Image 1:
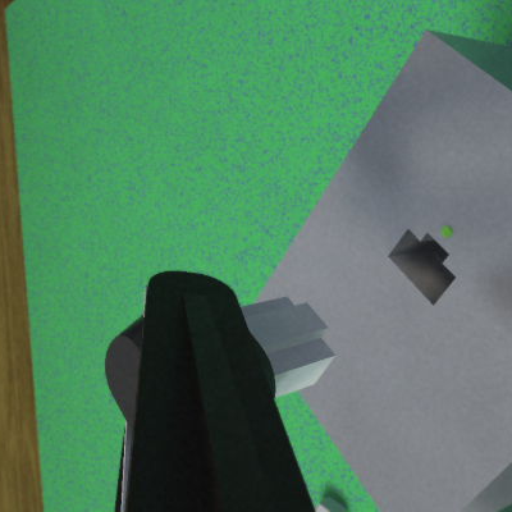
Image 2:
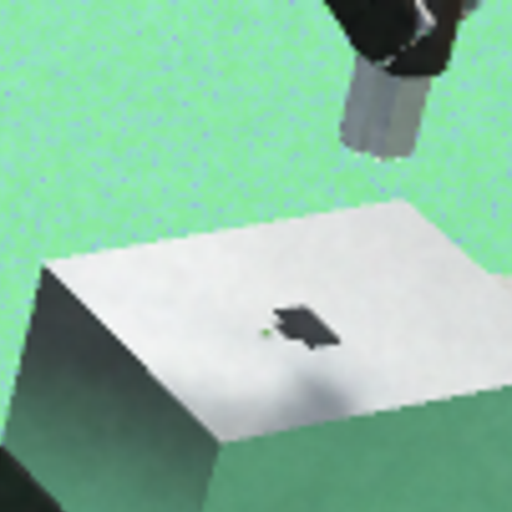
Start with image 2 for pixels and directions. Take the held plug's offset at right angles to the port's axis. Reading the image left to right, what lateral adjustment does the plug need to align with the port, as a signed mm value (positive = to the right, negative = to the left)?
-1.9 mm
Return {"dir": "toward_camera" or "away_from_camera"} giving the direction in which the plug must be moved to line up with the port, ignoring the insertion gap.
{"dir": "toward_camera"}
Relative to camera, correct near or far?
Near
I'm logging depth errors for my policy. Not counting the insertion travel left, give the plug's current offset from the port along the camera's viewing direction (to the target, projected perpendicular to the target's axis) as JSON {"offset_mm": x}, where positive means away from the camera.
{"offset_mm": 8.6}
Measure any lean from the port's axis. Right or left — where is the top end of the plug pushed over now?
It is pushed over to the left.
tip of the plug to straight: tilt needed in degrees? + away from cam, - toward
+2°
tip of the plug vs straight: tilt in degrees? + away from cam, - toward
-2°
